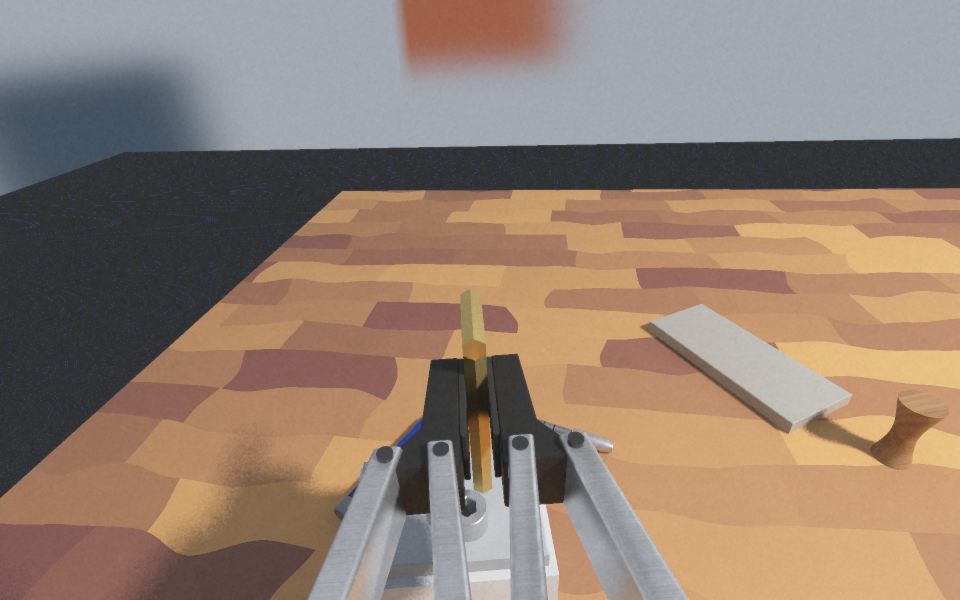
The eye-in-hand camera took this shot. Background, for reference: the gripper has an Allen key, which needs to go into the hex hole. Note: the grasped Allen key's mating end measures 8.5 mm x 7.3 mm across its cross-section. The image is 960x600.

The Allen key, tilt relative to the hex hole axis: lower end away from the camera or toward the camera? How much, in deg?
1 degree away
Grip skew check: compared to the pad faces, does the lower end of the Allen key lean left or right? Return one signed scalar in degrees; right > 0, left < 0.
0
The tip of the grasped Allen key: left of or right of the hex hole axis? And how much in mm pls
7 mm right
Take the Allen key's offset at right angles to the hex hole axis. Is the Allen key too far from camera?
Yes
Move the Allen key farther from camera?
No
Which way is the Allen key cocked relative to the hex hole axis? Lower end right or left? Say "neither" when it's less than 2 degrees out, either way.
neither
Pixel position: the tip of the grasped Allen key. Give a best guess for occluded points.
(482, 485)
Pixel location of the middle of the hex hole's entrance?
(466, 506)
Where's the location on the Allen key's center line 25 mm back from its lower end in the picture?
(480, 442)
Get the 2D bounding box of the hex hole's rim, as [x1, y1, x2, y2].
[457, 497, 476, 515]
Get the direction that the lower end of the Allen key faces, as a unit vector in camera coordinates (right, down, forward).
[0.04, 0.84, 0.54]
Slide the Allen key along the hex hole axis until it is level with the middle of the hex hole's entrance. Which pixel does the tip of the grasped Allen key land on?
(483, 501)
